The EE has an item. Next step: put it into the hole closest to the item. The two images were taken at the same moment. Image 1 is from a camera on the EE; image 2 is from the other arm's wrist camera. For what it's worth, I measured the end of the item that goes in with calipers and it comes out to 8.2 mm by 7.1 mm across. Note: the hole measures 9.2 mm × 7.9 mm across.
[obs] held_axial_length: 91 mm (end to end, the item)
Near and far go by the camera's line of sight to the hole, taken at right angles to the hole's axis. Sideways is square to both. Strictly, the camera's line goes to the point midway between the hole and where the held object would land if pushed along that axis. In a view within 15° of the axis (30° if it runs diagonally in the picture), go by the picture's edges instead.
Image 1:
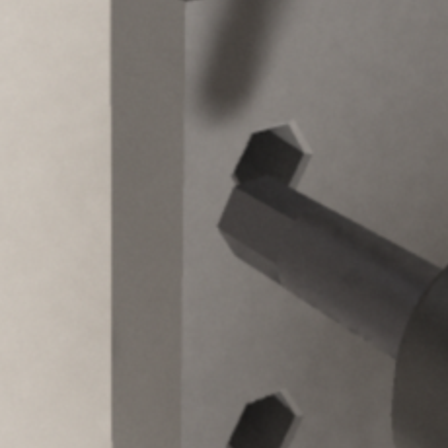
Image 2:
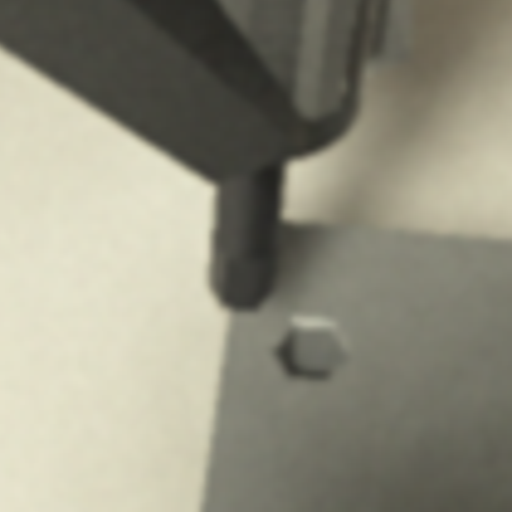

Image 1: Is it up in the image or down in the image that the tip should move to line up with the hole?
up
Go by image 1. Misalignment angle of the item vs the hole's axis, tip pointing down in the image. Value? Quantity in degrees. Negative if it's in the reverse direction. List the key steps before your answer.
Tip at (248, 213)
20 mm back along its center line: (386, 295)
If it were straight, that would be at (377, 311)
The difference has a component of 19.2 px up in the image
At about 12.11 px/mm, that's 19.2 / 12.11 = 1.6 mm
Its back end leans asin(1.6 / 20) = 5° that way, so its tip points down in the image
So: 5
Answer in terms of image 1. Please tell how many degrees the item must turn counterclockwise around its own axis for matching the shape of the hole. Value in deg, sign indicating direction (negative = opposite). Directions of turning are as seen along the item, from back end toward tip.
0
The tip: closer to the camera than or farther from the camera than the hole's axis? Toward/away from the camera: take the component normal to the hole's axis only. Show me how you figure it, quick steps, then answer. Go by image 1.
Image 1: tip at (248, 213), hole at (272, 164)
Image 2: tip at (240, 291), hole at (310, 349)
Let g be the gap along the axis, d the offset away from image 1's camera, and s the offset downward in image 1
s ≈ 5.3 mm
In image 1 it looks 0.7 mm out along the axis: 0.67 g + 0.74 d - 0.02 s = 0.7
In image 2 it looks 6.5 mm out along the axis: 0.59 g - 0.57 d - 0.57 s = 6.5
Solving: g = 9.2 mm, d = -7.2 mm
So: closer
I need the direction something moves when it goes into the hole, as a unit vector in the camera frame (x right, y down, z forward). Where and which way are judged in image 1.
[-0.55, -0.21, 0.81]
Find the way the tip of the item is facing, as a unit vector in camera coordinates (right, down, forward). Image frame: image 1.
[-0.59, -0.14, 0.80]
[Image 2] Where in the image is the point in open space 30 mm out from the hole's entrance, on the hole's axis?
(319, 189)
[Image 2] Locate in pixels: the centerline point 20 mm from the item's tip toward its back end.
(251, 174)
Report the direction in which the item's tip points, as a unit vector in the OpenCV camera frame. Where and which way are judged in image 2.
[-0.05, 0.51, 0.86]
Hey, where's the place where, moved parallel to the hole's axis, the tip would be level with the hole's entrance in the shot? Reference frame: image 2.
(240, 337)
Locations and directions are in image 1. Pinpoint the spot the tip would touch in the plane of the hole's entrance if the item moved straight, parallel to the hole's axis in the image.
(200, 176)
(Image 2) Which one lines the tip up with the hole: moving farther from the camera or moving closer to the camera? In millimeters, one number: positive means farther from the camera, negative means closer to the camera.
-1.6
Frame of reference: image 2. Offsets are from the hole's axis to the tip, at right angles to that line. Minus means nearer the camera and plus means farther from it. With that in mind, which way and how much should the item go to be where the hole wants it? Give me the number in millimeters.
-1.6 mm
